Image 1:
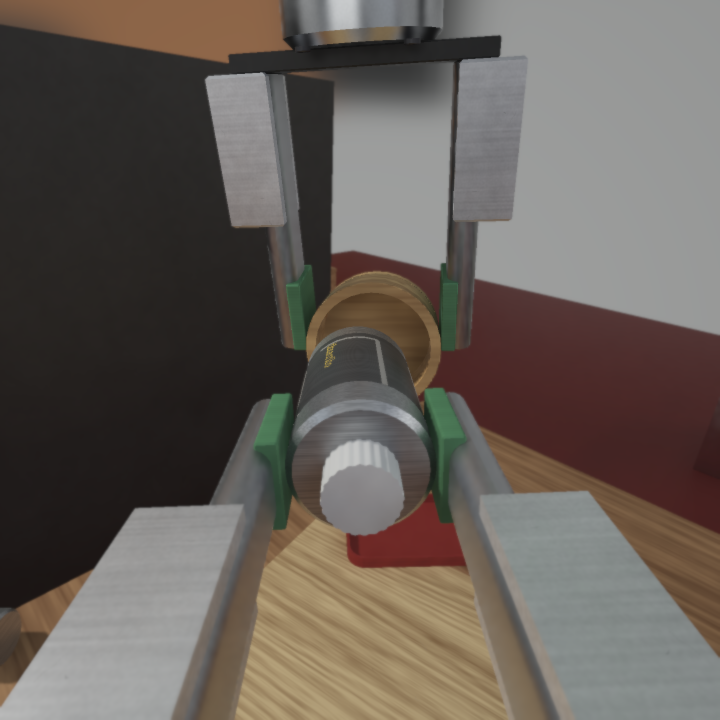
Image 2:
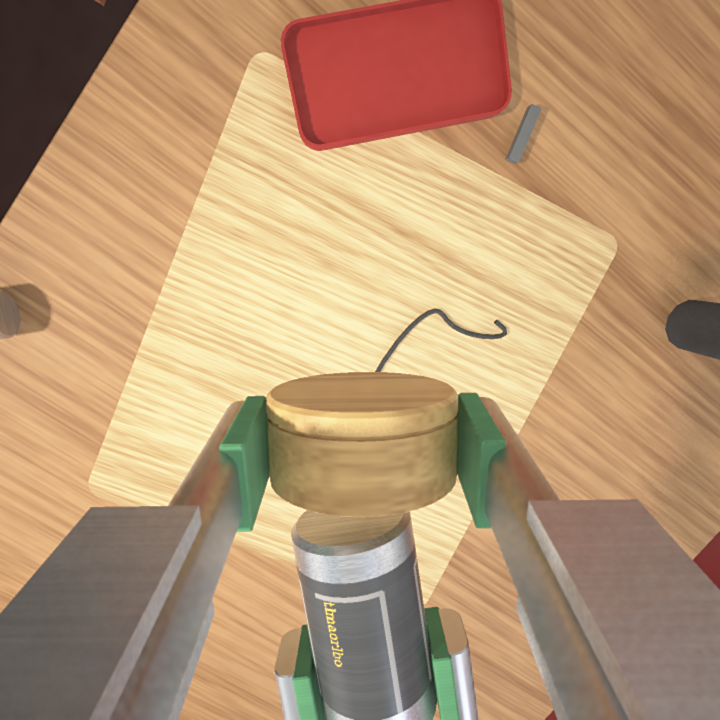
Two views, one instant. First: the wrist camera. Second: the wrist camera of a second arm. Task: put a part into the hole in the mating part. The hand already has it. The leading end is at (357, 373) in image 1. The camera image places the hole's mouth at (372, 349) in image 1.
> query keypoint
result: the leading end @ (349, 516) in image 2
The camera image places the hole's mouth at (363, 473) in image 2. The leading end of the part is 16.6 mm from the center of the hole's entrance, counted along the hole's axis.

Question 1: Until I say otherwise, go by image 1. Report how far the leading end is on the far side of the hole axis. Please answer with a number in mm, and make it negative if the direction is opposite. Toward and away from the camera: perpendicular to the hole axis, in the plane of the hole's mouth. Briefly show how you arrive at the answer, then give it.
Image 1: leading end at (357, 373), hole at (372, 349)
Image 2: leading end at (349, 516), hole at (363, 473)
Let g be the gap along the axis, d the offset away from image 1's camera, and s the offset to the right in image 1
s ≈ -3.1 mm
In image 1 it looks 10.7 mm out along the axis: 0.33 g + 0.94 d + 0.02 s = 10.7
In image 2 it looks 13.7 mm out along the axis: 0.92 g - 0.36 d - 0.12 s = 13.7
Solving: g = 16.7 mm, d = 5.6 mm
Final answer: 5.6
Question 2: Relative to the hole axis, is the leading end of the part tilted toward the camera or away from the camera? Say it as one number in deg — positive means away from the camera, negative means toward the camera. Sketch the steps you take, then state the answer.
If it were straight, the part would be seen about 23° from end-on
It's seen about 21° from end-on
Its back end leans 23 - 21 = 2° toward the camera, so its leading end points away from the camera
Final answer: 2
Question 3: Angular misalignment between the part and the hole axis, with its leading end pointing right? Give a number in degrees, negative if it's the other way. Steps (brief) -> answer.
Leading end at (357, 373)
50 mm back along its center line: (359, 431)
If it were straight, that would be at (337, 432)
The difference has a component of 20.6 px right
At about 3.27 px/mm, that's 20.6 / 3.27 = 6.3 mm
Its back end leans asin(6.3 / 50) = 7° that way, so its leading end points left
Final answer: -7
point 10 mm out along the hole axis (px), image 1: (370, 357)
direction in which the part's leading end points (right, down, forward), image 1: [-0.02, -0.33, 0.94]
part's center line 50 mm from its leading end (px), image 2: (371, 648)
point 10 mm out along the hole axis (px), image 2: (363, 503)
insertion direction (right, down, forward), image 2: [-0.02, -0.99, -0.16]
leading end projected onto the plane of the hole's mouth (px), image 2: (348, 468)
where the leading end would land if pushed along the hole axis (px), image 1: (362, 359)
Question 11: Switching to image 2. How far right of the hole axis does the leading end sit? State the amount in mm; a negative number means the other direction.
-4.6
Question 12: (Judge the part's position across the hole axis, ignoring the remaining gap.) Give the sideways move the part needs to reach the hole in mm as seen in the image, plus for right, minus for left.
+4.6 mm
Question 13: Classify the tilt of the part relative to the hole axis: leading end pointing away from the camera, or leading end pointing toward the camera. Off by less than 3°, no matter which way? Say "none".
none
